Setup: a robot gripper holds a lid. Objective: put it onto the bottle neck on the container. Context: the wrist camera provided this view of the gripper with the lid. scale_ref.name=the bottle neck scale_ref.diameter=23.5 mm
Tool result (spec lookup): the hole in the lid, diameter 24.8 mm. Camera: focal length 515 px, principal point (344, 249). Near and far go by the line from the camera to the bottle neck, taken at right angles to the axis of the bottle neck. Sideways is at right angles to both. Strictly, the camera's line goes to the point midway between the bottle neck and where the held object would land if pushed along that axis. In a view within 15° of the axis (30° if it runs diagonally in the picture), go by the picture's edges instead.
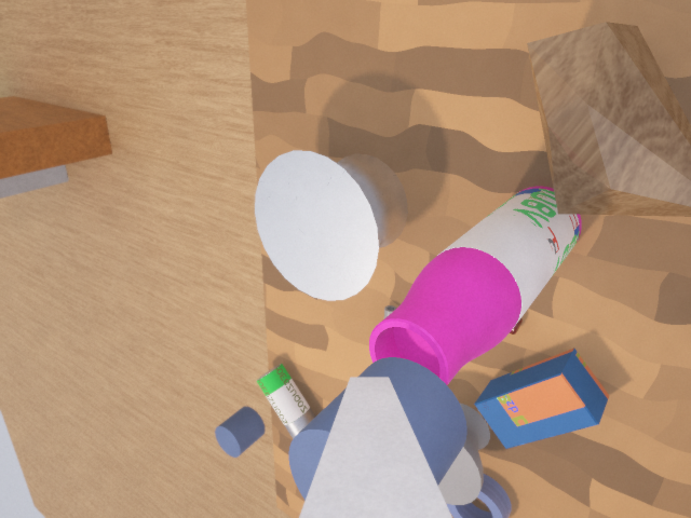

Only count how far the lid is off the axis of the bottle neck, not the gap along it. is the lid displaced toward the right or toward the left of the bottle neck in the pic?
toward the right
